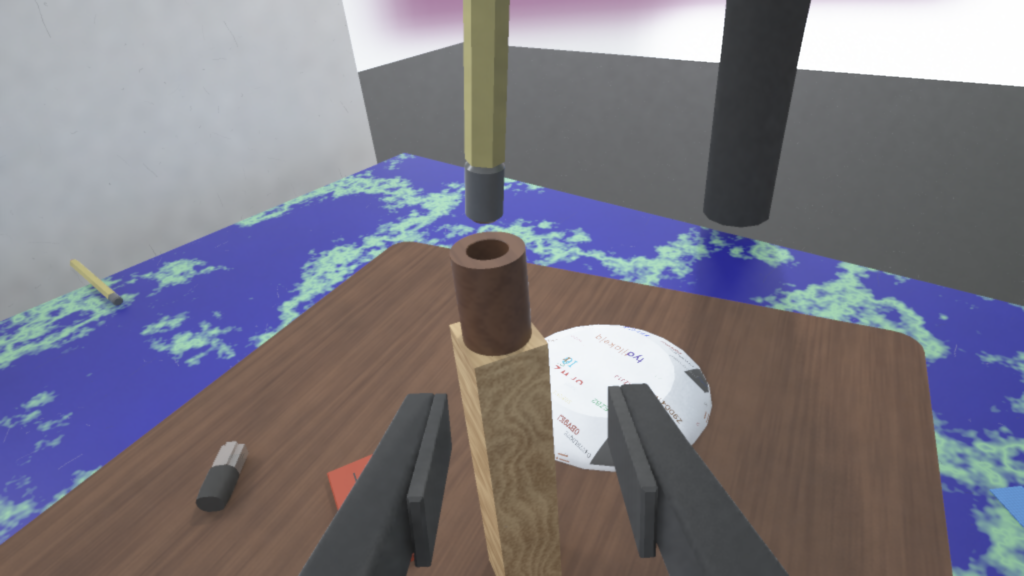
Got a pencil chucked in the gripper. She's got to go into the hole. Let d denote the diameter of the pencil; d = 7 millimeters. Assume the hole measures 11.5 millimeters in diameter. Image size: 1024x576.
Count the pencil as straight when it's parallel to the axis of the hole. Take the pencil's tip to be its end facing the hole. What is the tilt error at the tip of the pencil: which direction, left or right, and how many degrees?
Left, 6°
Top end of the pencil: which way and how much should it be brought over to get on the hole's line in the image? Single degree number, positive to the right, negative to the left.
-6°
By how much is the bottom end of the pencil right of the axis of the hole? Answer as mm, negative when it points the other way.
0.1
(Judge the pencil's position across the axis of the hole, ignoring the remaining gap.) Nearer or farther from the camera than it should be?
nearer
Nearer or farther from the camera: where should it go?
farther
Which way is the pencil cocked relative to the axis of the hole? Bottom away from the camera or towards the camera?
Away
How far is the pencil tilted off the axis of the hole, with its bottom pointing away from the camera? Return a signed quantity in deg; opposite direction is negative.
3
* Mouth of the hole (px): (487, 249)
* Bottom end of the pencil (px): (484, 217)
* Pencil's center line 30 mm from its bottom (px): (485, 46)
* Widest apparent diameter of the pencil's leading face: 27 px
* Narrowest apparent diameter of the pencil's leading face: 13 px
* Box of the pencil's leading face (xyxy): [470, 211, 497, 224]
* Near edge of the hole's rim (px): (488, 259)
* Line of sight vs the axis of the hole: 61°
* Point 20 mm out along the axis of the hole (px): (479, 178)
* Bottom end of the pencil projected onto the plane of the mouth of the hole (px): (498, 337)
